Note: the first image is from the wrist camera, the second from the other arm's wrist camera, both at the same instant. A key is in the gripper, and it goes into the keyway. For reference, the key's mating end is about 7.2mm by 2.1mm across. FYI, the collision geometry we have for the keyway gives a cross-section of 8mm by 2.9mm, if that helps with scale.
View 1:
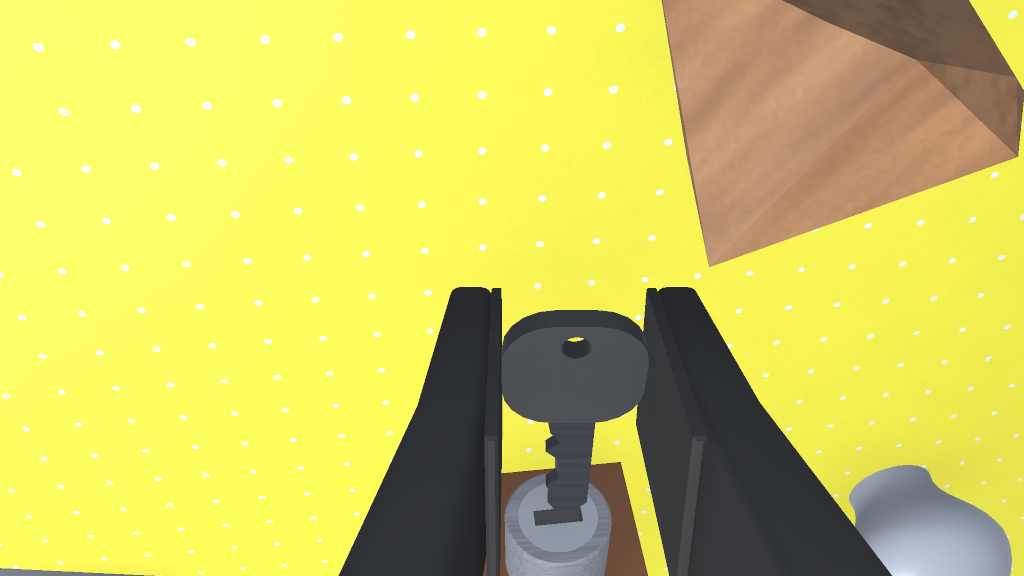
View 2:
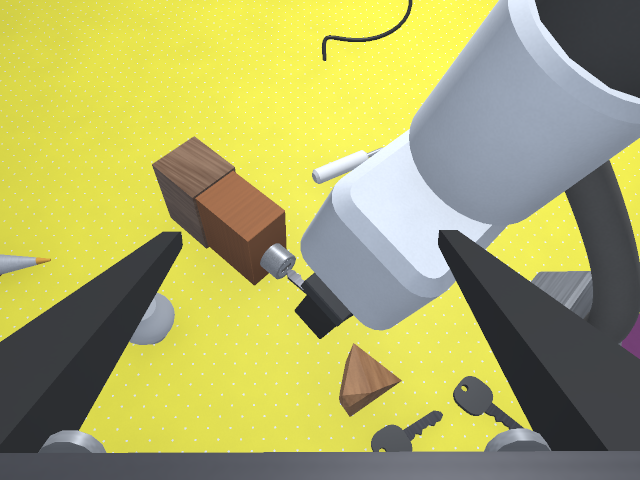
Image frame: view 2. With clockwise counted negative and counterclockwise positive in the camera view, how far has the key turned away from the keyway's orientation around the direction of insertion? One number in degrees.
-6°

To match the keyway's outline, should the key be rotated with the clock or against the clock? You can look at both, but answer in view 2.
against
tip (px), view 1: (563, 507)
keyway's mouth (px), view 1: (558, 516)
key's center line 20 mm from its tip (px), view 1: (568, 432)
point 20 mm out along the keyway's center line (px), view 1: (562, 443)
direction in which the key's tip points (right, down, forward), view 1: [0.00, 0.73, 0.68]
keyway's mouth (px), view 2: (286, 267)
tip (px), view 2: (288, 271)
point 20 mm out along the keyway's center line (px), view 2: (310, 287)
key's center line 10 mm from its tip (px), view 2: (300, 281)
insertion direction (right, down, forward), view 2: [-0.74, -0.58, 0.36]
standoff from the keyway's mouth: 2.6 mm
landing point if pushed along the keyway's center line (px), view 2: (285, 268)
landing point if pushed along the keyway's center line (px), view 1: (562, 515)
